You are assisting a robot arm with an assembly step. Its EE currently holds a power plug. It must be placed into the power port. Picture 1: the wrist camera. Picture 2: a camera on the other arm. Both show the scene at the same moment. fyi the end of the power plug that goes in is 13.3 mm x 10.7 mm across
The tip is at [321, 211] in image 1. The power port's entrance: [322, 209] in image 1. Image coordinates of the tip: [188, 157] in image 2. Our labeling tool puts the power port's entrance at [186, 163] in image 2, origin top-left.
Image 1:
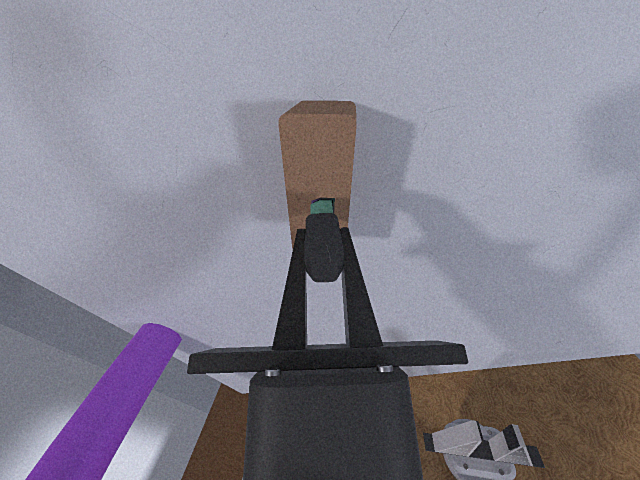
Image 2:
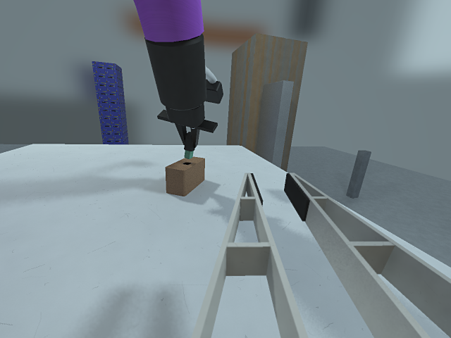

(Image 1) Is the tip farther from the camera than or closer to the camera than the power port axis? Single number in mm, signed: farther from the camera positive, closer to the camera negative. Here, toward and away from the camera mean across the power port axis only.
-4.3
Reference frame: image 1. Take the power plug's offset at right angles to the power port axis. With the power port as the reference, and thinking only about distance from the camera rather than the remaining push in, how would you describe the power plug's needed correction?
Further from the camera
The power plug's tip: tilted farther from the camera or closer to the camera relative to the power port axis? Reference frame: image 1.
Farther
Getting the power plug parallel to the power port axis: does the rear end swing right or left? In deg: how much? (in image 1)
8° left
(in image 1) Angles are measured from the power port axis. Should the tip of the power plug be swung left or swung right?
It should be swung right.
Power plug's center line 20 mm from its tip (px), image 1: [322, 234]
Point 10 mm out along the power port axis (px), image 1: [320, 219]
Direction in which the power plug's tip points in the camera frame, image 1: [-0.03, -0.62, 0.79]
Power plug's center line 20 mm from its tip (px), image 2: [189, 146]
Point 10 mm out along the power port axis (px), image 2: [186, 157]
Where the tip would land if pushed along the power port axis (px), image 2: [188, 162]
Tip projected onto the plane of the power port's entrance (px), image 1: [323, 203]
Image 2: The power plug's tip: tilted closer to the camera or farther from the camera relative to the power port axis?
Farther
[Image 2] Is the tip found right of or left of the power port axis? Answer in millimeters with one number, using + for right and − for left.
2.1
